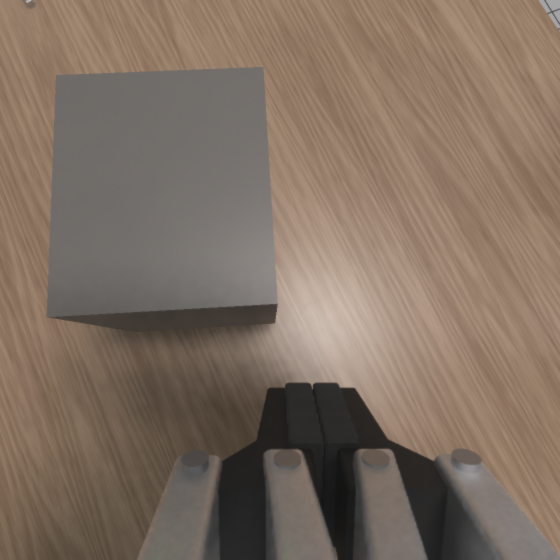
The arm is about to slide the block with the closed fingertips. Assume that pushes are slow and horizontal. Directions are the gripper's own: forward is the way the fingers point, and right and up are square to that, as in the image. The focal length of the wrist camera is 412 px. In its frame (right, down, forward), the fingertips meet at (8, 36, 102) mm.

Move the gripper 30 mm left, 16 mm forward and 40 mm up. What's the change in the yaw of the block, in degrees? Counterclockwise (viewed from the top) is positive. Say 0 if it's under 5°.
0

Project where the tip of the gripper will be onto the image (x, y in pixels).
(196, 254)
